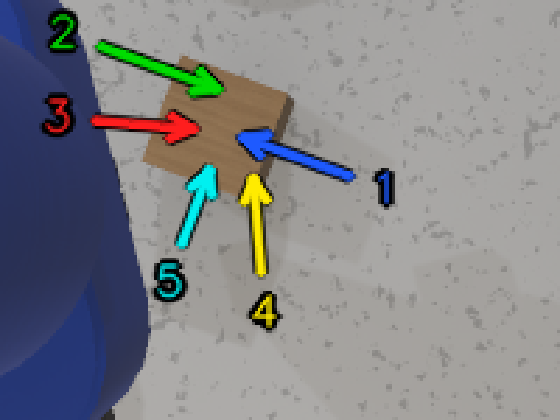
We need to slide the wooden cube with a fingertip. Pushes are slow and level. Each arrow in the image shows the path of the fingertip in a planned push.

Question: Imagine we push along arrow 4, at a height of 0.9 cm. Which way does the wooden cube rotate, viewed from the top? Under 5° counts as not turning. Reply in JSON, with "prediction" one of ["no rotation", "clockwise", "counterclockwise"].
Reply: {"prediction": "counterclockwise"}
